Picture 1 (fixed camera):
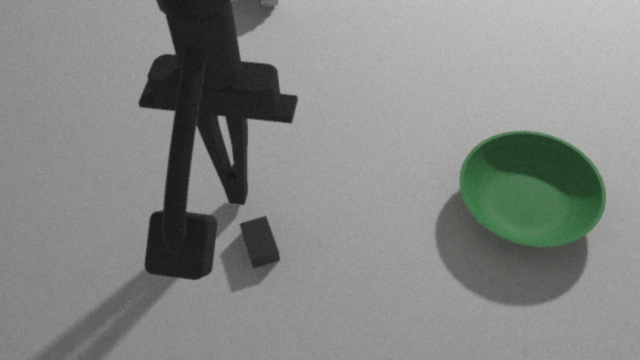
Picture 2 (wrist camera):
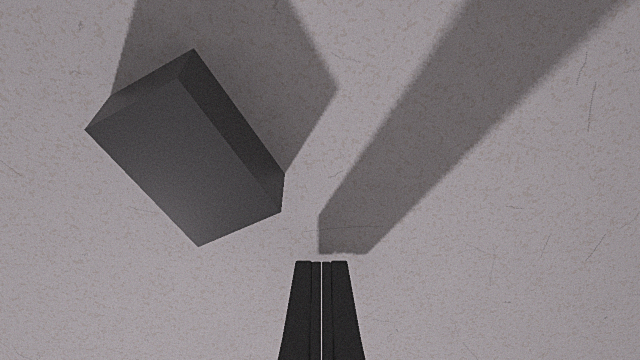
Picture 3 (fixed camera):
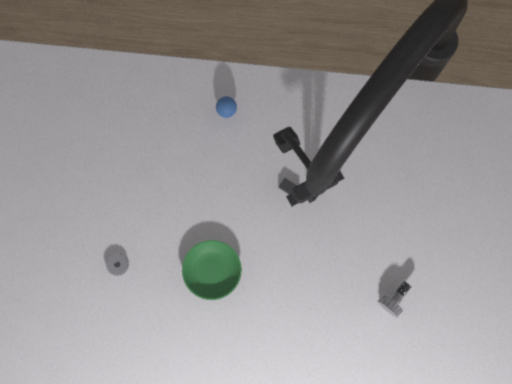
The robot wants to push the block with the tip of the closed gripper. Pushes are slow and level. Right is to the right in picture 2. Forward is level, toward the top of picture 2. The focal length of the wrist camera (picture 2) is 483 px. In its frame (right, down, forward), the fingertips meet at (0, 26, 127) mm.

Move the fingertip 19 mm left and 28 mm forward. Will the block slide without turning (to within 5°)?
Yes.
